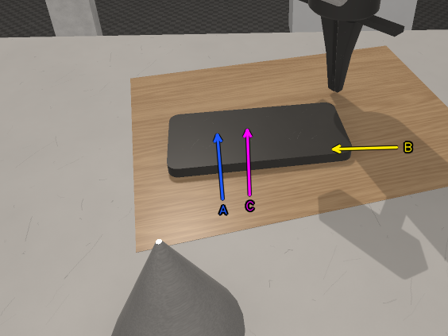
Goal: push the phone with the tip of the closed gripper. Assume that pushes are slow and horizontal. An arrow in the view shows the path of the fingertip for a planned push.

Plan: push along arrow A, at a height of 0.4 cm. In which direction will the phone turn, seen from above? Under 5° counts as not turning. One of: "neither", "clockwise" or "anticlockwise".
clockwise
